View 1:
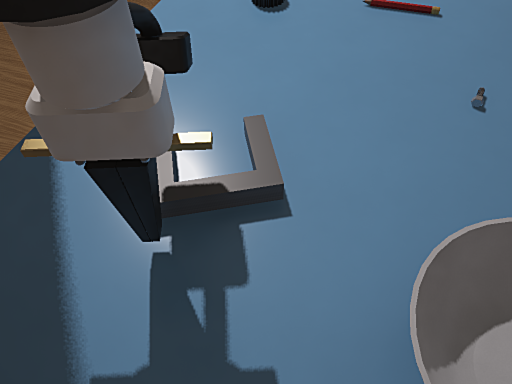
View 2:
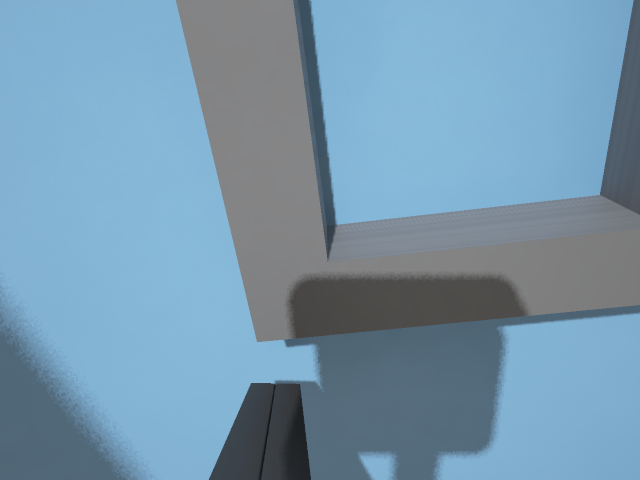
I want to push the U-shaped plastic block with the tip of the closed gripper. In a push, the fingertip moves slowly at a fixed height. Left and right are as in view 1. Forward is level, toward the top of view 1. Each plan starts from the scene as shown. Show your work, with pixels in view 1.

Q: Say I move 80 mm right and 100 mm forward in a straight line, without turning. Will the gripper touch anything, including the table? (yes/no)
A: Path of the gripper's tip: (152, 233) to (263, 135)
Height above the table: 14 mm to 14 mm
After 24 mm, a finger hits the U-shaped plastic block at (168, 200).
Answer: yes

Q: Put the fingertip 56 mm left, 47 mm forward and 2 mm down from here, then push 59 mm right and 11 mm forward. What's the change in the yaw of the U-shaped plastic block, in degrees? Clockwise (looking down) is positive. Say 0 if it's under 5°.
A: Center of mass: (214, 171)
Path: (91, 185) to (168, 174)
Looking along the push, its line passes 1 mm left of the center of mass.
That leaves almost no lever to turn it.
Answer: 0

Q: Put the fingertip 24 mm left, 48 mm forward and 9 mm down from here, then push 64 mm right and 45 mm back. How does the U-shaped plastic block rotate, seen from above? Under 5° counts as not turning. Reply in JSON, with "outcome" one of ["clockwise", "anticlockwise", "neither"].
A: Center of mass: (214, 171)
Path: (135, 190) to (211, 237)
Looking along the push, its line passes 50 mm right of the center of mass.
Pushing on the right turns it counterclockwise.
Answer: {"outcome": "anticlockwise"}

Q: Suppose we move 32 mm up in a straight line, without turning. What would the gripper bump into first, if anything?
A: Path of the gripper's tip: (152, 233) to (142, 206)
Height above the table: 14 mm to 46 mm
Nothing is in the way.
Answer: Nothing

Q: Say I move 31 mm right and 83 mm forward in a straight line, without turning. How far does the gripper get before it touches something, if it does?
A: Path of the gripper's tip: (152, 233) to (205, 150)
Height above the table: 14 mm to 14 mm
After 18 mm, a finger hits the U-shaped plastic block at (156, 202).
Answer: About 18 mm

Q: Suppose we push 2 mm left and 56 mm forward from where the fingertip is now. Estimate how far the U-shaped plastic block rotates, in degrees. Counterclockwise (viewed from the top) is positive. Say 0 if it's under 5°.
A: Center of mass: (214, 171)
Path: (152, 233) to (161, 175)
Looking along the push, its line passes 42 mm left of the center of mass.
Pushing on the left turns it clockwise.
Answer: -25

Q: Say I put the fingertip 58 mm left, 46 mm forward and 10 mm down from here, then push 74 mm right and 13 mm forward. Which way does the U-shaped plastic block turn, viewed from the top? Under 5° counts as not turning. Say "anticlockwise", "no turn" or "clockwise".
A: Center of mass: (214, 171)
Path: (92, 194) to (186, 180)
The line of the push goes through the center of mass.
That leaves almost no lever to turn it.
Answer: no turn

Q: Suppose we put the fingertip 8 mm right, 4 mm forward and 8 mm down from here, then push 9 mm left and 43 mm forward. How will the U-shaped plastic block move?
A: Center of mass: (214, 171)
Path: (166, 234) to (162, 189)
Looking along the push, its line passes 44 mm left of the center of mass.
Pushing on the left turns it clockwise.
Answer: It slides, and turns clockwise by about 20° (seen from above).
